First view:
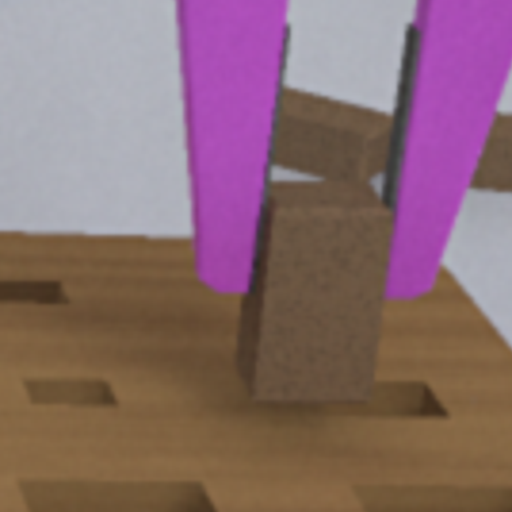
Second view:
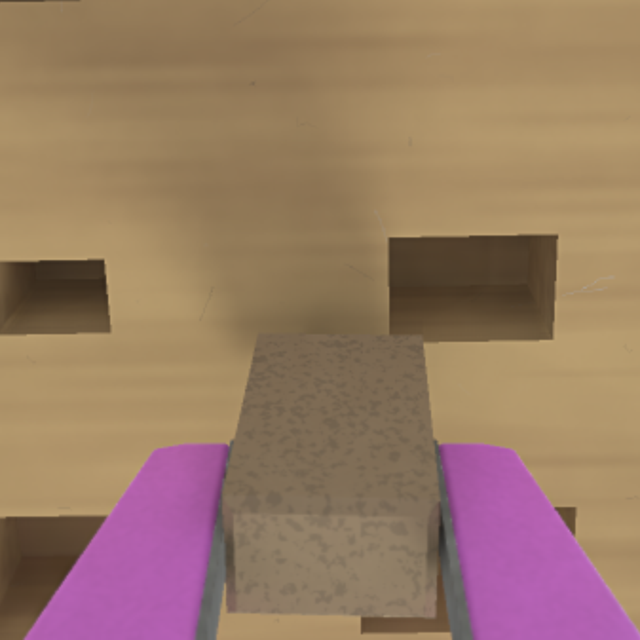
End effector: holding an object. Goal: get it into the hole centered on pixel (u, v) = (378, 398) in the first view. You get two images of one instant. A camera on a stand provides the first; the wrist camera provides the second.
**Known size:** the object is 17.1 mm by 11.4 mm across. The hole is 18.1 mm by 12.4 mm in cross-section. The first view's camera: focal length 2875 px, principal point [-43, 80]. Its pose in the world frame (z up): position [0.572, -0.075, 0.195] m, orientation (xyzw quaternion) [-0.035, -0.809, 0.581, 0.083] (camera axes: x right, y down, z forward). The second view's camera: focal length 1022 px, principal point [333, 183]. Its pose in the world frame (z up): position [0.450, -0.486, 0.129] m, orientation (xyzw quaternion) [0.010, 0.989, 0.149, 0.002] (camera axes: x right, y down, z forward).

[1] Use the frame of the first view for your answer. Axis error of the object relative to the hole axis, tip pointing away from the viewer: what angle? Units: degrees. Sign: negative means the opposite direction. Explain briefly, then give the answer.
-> If it were straight, the object would be seen about 67° from end-on
It's seen about 65° from end-on
Its rear end leans 67 - 65 = 2° toward the viewer, so its tip points away from the viewer
So: 2
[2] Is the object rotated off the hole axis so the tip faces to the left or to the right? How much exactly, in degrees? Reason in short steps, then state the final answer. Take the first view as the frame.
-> Tip at [301, 389]
20 mm back along its center line: [316, 259]
If it were straight, that would be at [320, 257]
The difference has a component of 3.2 px to the left
At about 7.24 px/mm, that's 3.2 / 7.24 = 0.4 mm
Its rear end leans asin(0.4 / 20) = 1° that way, so its tip points to the right
So: Right, 1°
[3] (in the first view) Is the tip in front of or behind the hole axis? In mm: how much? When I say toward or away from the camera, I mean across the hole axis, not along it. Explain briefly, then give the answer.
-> The first view: tip at [301, 389], hole at [378, 398]
The second view: tip at [340, 378], hole at [472, 289]
Let g be the gap along the axis, d the offset away from the first view's camera, and s the offset to the right in the first view
s ≈ -11.1 mm
In the first view it looks -0.5 mm out along the axis: 0.92 g + 0.4 d + 0.01 s = -0.5
In the second view it looks 4.8 mm out along the axis: 0.41 g - 0.73 d + 0.55 s = 4.8
Solving: g = 4.9 mm, d = -12.2 mm
So: In front, 12.2 mm
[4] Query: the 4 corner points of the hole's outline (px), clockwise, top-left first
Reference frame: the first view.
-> [307, 379], [425, 382], [451, 418], [330, 416]
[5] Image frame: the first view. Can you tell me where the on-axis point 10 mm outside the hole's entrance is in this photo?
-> [388, 335]
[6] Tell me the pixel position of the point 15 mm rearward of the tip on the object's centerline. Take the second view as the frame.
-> [336, 459]
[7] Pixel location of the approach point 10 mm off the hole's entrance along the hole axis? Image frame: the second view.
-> [485, 329]
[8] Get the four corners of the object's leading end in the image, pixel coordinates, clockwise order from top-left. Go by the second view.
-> [268, 337], [412, 339], [410, 418], [270, 415]
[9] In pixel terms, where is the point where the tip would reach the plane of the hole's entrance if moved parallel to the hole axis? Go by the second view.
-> [340, 357]
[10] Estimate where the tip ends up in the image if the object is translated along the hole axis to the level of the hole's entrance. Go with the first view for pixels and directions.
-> [297, 420]
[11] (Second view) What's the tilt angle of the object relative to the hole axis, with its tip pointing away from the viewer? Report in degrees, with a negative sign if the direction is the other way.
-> -1
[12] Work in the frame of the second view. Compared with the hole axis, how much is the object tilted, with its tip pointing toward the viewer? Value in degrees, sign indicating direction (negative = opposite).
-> 1
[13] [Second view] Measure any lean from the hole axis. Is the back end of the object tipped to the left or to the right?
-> left
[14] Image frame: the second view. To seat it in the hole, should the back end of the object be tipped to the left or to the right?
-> right
